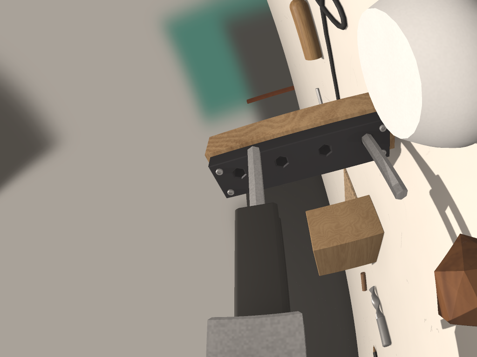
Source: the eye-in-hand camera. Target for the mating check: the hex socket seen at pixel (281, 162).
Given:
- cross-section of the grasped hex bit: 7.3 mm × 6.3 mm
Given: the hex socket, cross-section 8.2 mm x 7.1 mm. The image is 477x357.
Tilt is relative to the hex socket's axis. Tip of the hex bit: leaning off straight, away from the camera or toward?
Toward
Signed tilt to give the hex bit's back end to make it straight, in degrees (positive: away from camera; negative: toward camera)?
-7°
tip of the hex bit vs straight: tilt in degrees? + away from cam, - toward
-7°
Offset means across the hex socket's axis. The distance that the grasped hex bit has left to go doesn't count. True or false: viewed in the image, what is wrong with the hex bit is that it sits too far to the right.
False
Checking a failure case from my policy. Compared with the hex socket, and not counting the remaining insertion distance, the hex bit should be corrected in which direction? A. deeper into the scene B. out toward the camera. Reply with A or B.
A
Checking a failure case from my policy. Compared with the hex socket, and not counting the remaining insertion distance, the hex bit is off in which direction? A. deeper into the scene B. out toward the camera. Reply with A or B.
B
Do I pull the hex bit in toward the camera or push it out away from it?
Push it out away from the camera, 15.8 mm.
